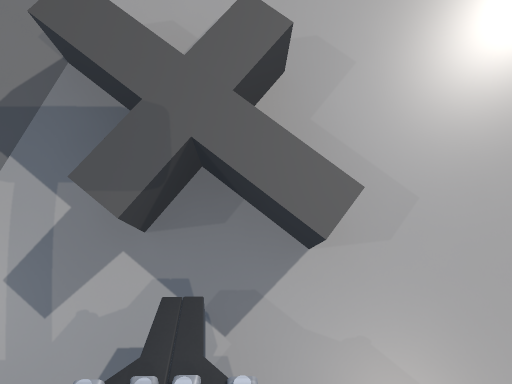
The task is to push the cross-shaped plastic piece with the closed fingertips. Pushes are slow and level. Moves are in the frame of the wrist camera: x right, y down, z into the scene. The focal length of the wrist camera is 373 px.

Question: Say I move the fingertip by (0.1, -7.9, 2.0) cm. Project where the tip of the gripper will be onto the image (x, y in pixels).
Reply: (197, 91)

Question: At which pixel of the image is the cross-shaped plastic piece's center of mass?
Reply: (194, 115)

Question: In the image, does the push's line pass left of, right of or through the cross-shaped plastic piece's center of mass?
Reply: Through it

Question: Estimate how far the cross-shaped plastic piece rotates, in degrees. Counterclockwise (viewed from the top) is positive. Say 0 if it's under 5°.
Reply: 0

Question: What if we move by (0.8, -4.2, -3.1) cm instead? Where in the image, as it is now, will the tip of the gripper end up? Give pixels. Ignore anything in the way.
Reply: (189, 180)

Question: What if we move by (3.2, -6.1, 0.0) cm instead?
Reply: (278, 130)

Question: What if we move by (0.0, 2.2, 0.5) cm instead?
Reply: (186, 365)

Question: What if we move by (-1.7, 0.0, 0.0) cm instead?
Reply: (134, 307)
